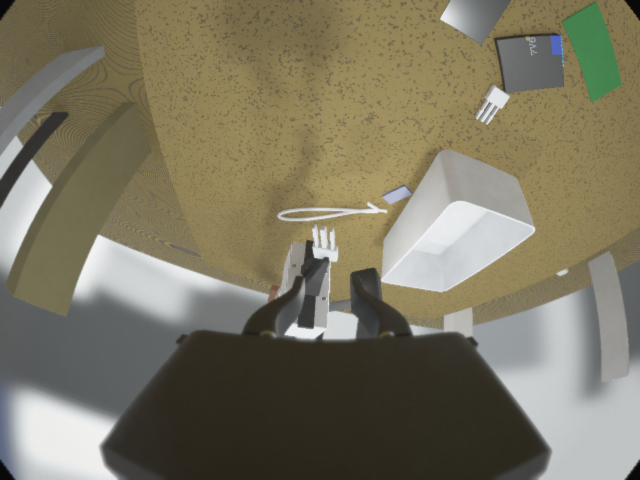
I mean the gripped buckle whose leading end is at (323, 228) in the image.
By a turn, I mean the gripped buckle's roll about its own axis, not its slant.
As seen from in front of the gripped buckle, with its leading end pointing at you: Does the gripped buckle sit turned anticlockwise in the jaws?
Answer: No
